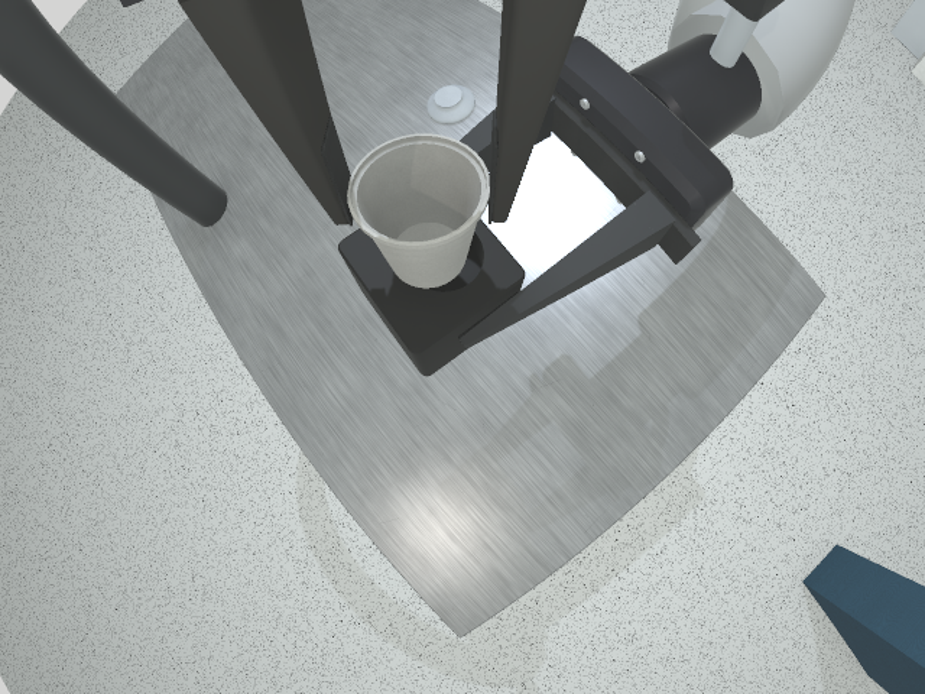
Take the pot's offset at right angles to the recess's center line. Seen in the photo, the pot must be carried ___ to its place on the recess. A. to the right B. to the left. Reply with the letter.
A
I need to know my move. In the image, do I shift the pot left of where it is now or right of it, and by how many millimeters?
Right of it, 6.1 mm
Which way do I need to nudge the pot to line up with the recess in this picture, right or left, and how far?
Right, 6.1 mm
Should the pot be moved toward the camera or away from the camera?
away from the camera
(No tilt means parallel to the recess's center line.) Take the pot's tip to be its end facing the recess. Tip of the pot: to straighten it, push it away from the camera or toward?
Away
